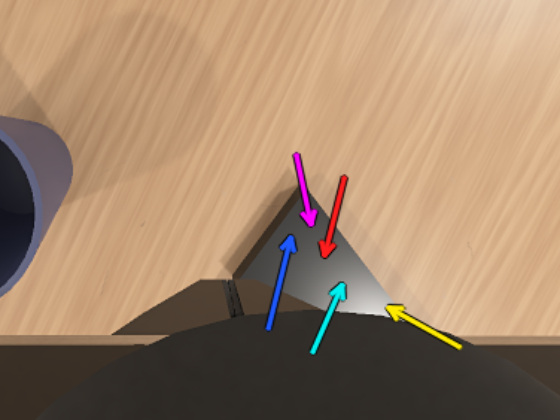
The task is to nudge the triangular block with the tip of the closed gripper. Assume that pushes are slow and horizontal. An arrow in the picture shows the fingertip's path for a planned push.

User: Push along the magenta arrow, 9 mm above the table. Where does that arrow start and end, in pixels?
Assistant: From (296, 155) to (311, 224)

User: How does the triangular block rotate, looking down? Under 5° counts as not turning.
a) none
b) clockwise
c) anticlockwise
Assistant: a
